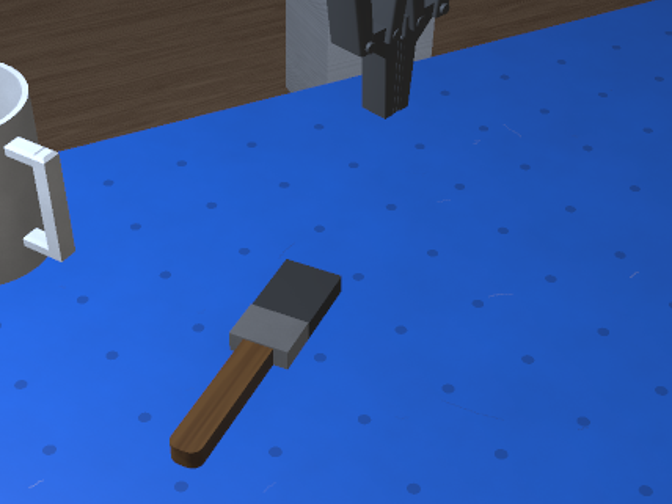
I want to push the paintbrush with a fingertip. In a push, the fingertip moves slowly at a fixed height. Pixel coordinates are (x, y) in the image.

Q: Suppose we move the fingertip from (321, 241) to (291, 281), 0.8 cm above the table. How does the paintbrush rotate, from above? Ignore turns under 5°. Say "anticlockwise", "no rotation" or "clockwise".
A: no rotation
